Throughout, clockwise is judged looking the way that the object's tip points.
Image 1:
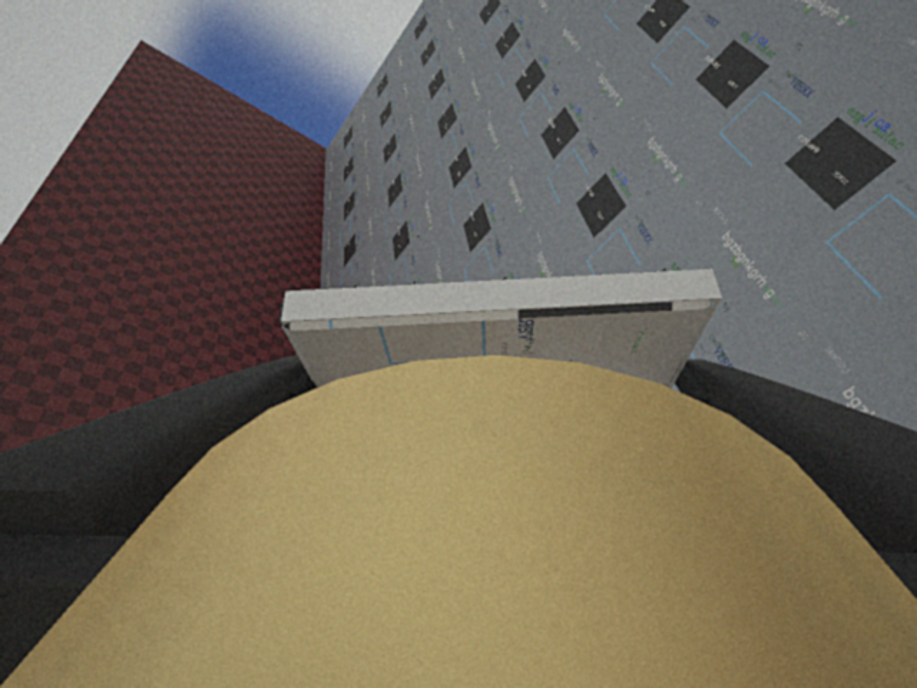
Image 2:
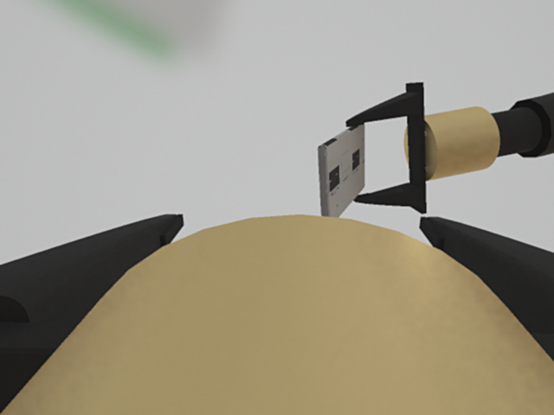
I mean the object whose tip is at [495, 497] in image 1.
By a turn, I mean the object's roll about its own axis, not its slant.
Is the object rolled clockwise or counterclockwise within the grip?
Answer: Counterclockwise
